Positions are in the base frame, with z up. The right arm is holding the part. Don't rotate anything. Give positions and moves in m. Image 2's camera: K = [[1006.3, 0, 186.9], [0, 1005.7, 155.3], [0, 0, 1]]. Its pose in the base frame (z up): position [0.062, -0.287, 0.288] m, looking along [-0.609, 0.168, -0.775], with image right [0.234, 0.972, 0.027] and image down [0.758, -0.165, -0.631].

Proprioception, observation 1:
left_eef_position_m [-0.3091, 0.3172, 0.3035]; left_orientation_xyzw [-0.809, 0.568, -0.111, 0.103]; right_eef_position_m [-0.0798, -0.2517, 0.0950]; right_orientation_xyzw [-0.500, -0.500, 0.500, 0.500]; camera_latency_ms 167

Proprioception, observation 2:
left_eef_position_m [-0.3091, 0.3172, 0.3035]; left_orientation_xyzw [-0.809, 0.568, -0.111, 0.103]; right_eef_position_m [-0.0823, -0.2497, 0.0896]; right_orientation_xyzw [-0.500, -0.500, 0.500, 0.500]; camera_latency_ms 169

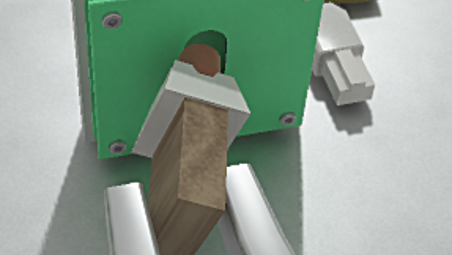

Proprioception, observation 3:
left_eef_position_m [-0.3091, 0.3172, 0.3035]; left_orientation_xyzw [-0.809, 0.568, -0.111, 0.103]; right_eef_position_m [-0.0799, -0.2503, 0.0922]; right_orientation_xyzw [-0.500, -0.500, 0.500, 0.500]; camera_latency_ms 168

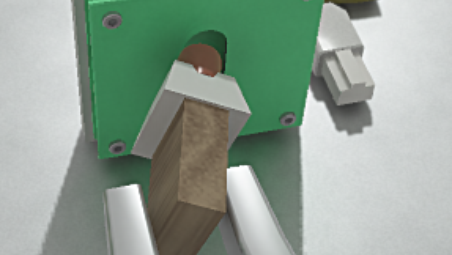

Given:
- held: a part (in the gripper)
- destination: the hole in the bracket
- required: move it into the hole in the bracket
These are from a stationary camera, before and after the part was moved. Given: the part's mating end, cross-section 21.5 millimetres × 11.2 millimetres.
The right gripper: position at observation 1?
[-0.0798, -0.2517, 0.0950]
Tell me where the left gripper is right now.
[-0.3091, 0.3172, 0.3035]
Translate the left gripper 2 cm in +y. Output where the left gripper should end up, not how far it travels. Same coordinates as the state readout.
[-0.3091, 0.3372, 0.3035]
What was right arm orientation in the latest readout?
[-0.500, -0.500, 0.500, 0.500]
